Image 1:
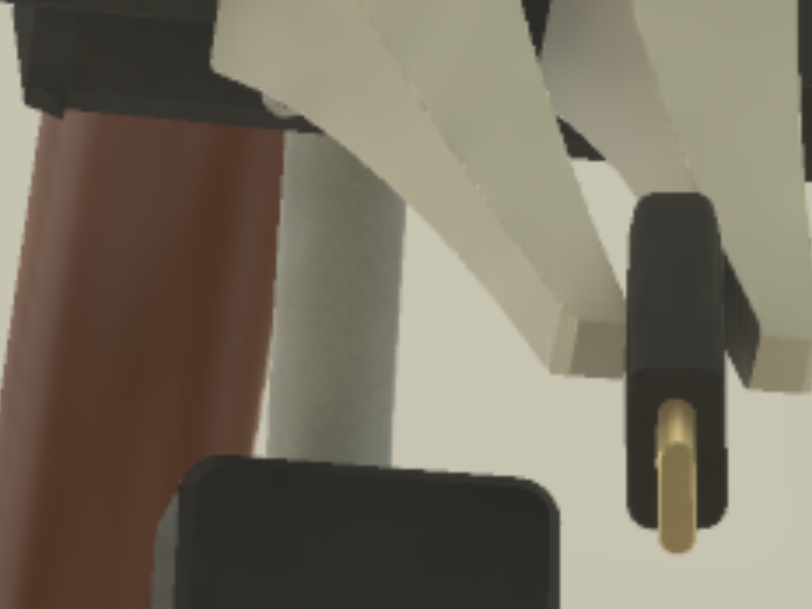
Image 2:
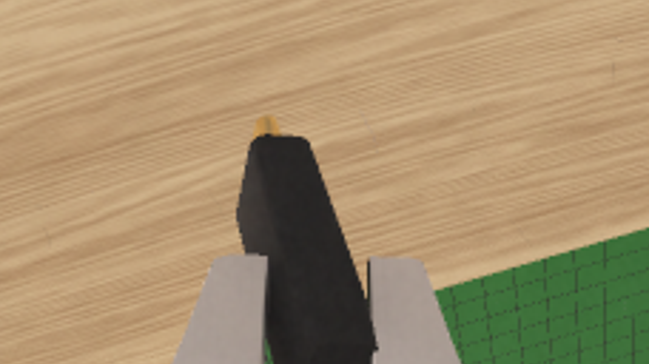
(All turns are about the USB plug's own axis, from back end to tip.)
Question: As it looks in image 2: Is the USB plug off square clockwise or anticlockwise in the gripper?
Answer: Clockwise
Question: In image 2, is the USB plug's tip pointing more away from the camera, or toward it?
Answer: Away
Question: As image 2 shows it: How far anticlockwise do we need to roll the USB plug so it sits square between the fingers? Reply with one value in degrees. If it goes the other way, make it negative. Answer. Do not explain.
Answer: 11
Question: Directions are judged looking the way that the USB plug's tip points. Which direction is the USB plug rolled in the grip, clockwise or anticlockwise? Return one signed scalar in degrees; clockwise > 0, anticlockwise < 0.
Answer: 11
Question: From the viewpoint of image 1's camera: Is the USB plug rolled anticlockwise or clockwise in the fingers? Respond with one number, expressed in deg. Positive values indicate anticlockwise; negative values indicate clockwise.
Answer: 11
